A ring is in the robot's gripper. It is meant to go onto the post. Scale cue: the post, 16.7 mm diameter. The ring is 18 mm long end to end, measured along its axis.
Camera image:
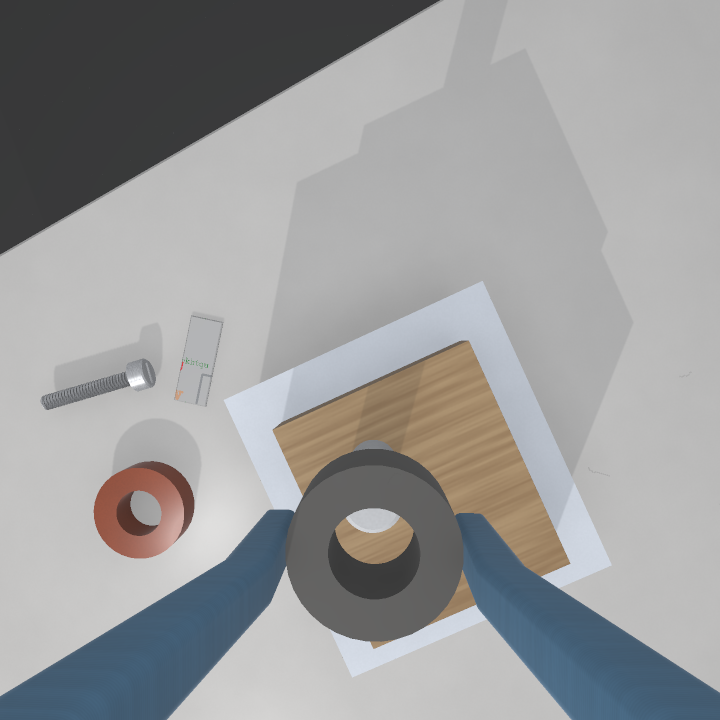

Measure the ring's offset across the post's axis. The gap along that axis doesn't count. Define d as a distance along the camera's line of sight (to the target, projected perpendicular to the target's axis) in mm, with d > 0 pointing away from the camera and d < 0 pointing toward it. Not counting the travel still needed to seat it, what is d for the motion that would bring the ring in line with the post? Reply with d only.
-0.8
